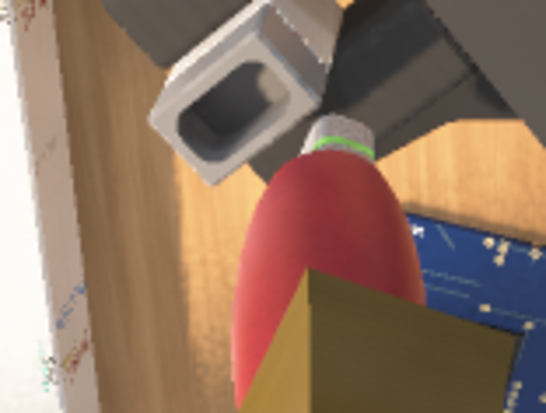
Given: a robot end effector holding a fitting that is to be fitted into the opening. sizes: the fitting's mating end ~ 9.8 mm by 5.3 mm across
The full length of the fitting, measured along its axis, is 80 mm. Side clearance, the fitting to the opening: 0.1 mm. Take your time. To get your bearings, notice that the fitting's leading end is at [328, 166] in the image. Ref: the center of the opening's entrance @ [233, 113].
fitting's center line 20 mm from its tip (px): [329, 312]
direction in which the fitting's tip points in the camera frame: [-0.05, -0.63, 0.77]
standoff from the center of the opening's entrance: 3.2 mm
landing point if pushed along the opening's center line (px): [331, 150]
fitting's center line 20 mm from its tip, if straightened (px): [302, 284]

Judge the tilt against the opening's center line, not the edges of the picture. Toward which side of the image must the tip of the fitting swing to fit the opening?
Right

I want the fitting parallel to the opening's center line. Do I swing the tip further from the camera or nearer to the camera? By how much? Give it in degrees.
5 degrees further

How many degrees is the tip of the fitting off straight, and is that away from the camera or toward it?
5°, toward the camera

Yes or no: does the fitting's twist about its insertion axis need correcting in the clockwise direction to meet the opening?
Yes

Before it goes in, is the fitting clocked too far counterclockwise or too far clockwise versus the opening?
counterclockwise
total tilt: 9 degrees
